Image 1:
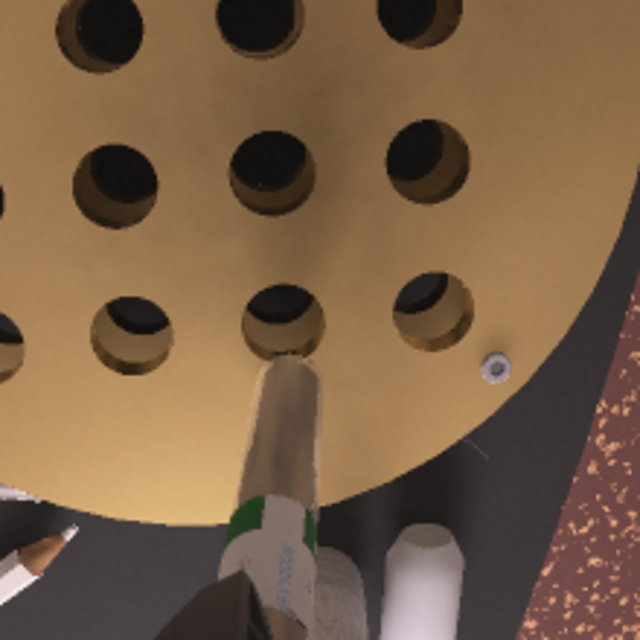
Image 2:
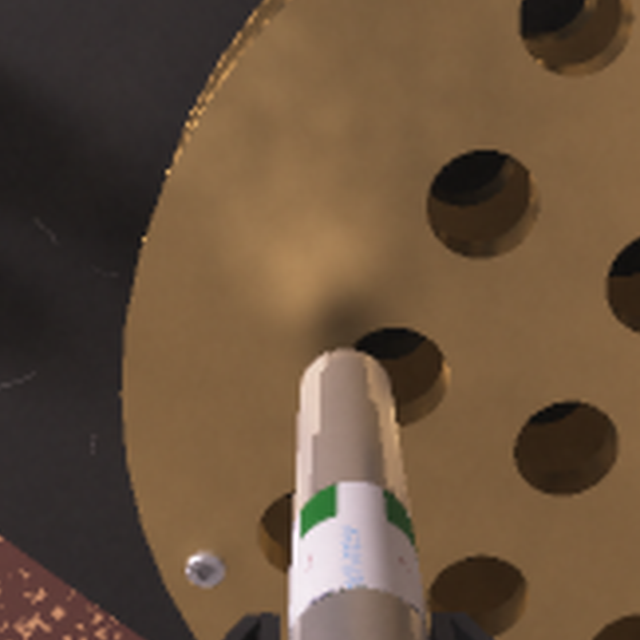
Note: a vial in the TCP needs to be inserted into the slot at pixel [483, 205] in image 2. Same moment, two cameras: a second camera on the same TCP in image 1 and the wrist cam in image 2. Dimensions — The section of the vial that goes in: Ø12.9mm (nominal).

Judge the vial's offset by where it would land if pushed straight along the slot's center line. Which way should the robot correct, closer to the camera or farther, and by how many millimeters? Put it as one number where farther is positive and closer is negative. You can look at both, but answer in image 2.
-20 mm

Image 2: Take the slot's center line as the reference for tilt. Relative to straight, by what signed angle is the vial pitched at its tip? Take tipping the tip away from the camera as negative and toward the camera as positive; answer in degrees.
-7°

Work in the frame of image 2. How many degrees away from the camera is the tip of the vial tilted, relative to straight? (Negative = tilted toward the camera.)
7°

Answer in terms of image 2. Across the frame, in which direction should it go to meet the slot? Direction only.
right

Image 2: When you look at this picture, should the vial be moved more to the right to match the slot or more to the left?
right

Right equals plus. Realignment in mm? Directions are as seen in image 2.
25 mm
